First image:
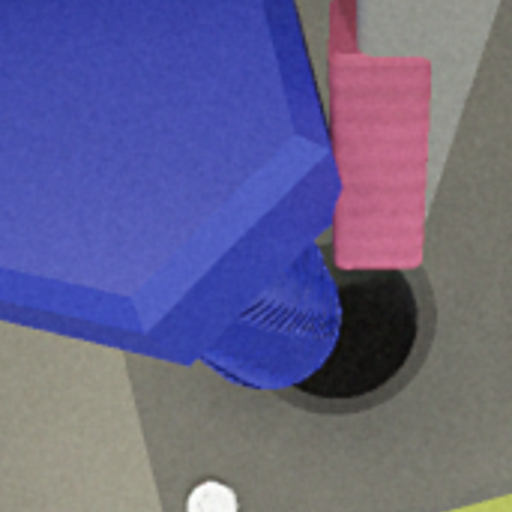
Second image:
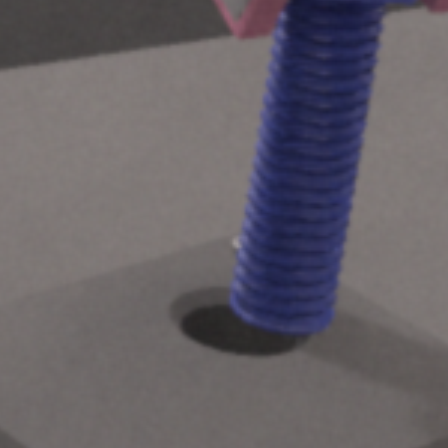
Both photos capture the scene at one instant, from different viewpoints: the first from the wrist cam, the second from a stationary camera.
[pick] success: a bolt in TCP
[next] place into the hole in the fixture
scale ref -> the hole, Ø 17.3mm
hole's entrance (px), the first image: (336, 316)
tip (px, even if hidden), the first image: (269, 318)
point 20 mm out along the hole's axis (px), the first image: (323, 274)
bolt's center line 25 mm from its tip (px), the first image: (225, 265)
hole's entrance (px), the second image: (239, 320)
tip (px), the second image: (280, 312)
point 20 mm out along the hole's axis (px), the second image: (254, 200)
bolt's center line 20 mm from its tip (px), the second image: (300, 191)
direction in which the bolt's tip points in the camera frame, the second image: [-0.10, 0.96, 0.26]
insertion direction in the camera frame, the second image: [-0.06, 0.96, 0.27]
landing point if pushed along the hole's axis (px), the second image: (280, 314)
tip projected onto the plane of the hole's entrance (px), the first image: (269, 319)

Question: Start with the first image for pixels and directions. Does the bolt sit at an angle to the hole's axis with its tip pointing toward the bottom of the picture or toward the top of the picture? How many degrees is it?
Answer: 0°

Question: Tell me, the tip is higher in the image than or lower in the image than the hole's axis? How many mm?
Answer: lower, 0.4 mm

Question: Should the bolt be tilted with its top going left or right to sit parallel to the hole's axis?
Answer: right

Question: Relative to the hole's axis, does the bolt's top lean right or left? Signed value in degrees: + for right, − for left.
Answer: -3

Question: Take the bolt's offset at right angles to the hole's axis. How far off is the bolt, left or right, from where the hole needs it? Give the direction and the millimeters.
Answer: 7.2 mm left

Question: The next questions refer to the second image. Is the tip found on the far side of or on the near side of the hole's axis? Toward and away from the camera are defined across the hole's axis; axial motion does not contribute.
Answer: far side
